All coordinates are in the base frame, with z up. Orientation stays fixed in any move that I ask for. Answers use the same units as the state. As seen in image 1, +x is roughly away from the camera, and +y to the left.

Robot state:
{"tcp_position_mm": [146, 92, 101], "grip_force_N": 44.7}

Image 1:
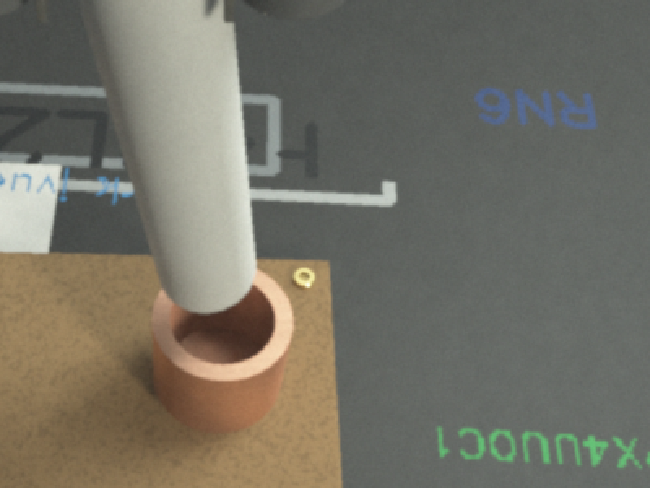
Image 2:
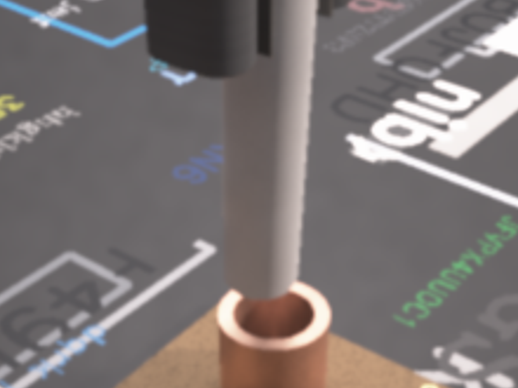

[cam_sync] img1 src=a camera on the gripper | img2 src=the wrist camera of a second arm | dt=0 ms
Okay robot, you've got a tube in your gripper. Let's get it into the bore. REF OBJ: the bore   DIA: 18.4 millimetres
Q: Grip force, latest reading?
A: 44.7 N
